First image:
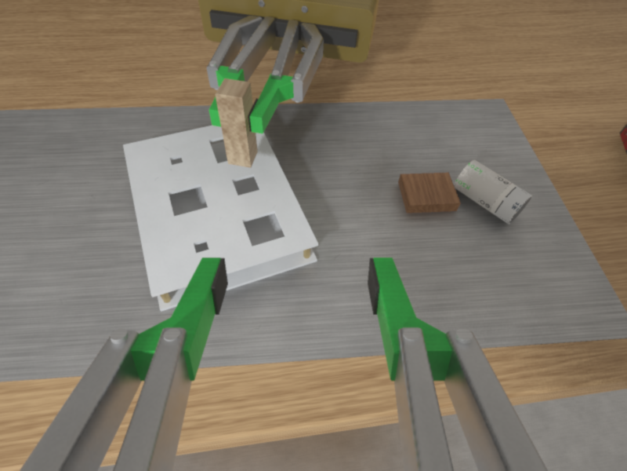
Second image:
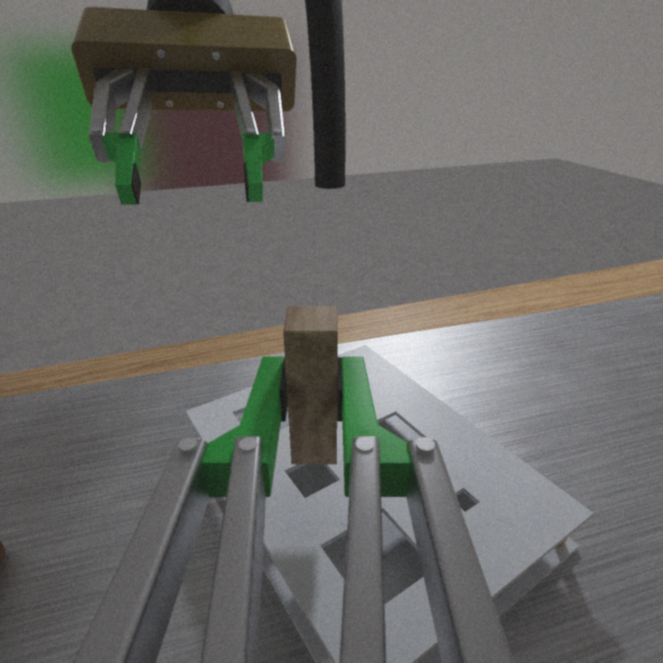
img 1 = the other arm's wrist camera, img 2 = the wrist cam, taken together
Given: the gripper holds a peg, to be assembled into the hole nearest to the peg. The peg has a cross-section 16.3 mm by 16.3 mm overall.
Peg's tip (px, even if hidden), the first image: x=243, y=158
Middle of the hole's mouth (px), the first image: x=245, y=184
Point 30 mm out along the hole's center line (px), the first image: x=241, y=153
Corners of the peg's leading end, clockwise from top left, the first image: x=236, y=149, x=257, y=152, x=250, y=167, x=228, y=164
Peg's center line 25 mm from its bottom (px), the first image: x=239, y=129
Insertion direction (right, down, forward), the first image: [-0.03, 0.59, 0.81]
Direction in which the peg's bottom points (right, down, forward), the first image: [-0.03, 0.59, 0.81]
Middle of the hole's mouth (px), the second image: x=312, y=475
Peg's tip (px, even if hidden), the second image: x=314, y=448
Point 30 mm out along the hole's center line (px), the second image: x=310, y=418
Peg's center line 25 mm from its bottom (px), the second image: x=313, y=395
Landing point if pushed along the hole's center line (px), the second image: x=315, y=486
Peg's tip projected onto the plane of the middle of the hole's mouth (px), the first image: x=246, y=178

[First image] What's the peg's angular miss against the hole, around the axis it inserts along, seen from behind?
33 degrees clockwise

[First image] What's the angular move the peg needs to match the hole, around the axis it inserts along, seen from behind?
33 degrees counterclockwise

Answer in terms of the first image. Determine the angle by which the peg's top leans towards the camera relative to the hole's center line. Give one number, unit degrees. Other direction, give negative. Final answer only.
0

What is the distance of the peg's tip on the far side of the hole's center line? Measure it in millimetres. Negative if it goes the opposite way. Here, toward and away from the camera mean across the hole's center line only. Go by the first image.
5.9

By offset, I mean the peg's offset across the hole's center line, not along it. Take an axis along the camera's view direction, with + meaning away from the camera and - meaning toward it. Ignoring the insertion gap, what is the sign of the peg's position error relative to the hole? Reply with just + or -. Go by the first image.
+

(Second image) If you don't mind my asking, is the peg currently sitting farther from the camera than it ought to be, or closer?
closer

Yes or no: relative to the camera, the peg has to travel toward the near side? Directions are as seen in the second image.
No
